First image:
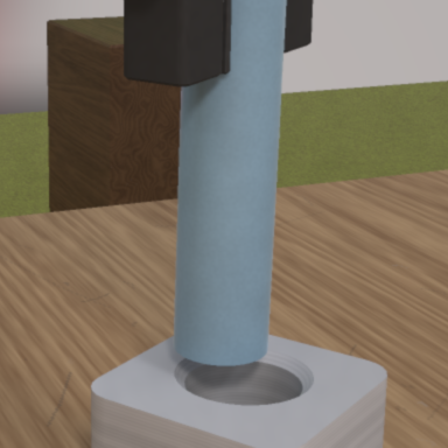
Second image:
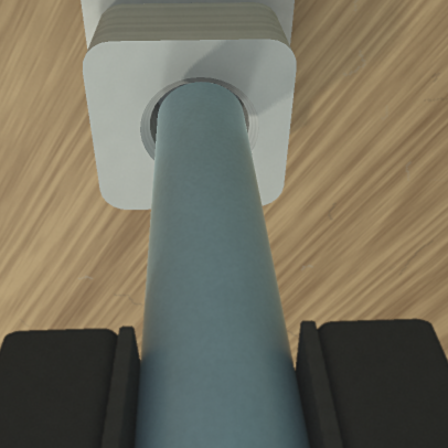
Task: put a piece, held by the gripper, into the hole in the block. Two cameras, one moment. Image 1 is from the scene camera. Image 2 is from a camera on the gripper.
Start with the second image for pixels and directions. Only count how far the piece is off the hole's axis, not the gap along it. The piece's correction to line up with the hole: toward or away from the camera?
Away
